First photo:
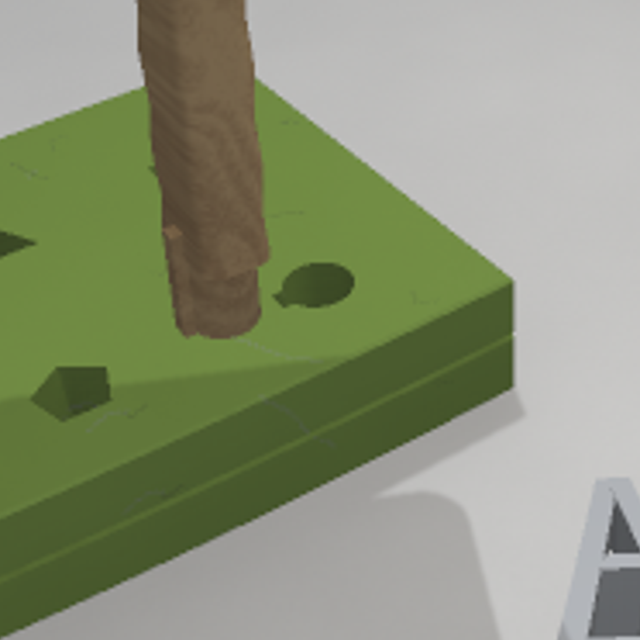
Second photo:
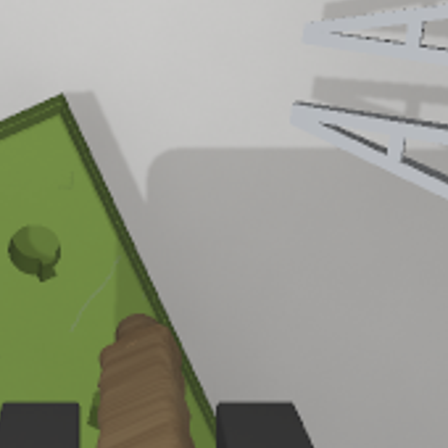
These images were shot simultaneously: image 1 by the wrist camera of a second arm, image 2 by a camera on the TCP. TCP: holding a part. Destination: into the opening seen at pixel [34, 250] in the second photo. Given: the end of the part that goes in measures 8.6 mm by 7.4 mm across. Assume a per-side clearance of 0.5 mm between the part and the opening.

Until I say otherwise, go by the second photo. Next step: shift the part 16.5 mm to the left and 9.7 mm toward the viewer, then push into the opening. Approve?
No. Swing the part's rear end 3 degrees away from the viewer, pivoting on its tip. Then make that move, and slide it straight in.
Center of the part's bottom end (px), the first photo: x=224, y=316
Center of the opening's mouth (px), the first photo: x=318, y=284
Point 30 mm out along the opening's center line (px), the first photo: x=290, y=47
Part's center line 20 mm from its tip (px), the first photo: x=204, y=140
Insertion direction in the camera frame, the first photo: [0.08, 0.83, 0.55]
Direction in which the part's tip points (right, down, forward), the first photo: [0.03, 0.85, 0.53]
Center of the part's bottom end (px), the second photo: x=139, y=335
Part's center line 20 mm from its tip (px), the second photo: x=142, y=390
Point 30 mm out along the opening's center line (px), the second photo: x=22, y=325
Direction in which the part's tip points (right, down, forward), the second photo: [0.02, -0.15, 0.99]
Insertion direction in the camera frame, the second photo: [0.01, -0.19, 0.98]
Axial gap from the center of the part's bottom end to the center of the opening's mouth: 10.0 mm
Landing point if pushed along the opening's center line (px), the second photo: x=136, y=310
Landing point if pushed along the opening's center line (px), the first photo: x=238, y=391
